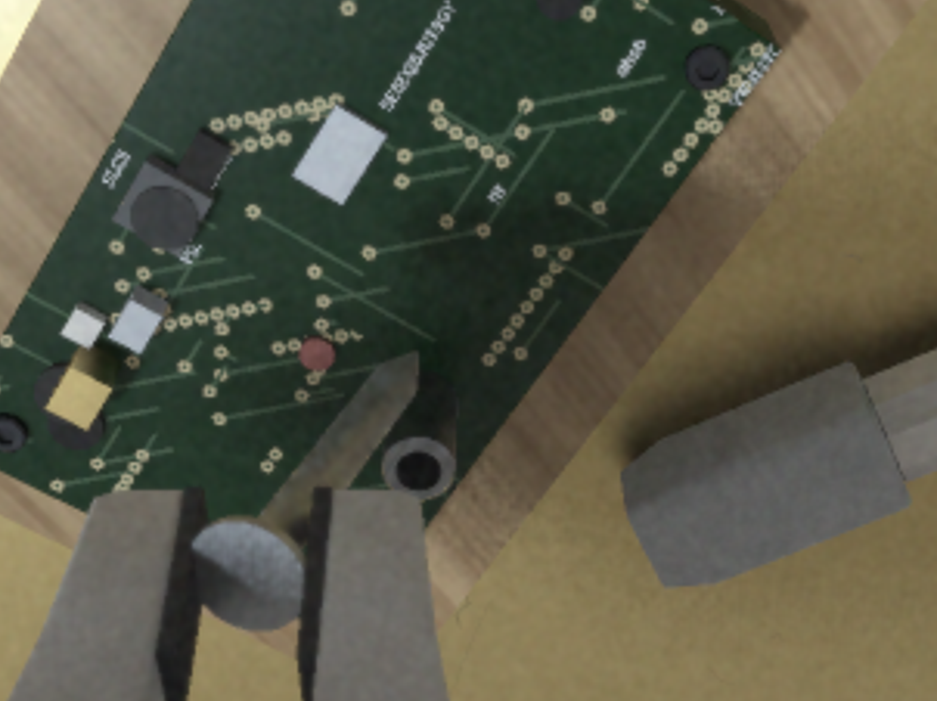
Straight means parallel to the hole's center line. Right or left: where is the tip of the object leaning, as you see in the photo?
right
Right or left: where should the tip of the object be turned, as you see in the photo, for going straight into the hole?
left
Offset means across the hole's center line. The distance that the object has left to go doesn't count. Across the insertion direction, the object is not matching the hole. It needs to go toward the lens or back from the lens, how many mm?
Back from the lens, 16 mm.
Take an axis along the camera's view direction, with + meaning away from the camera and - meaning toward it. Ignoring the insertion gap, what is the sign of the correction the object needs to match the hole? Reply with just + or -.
+
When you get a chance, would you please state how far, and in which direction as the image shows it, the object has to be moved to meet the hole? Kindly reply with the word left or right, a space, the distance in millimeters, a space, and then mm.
right 1 mm
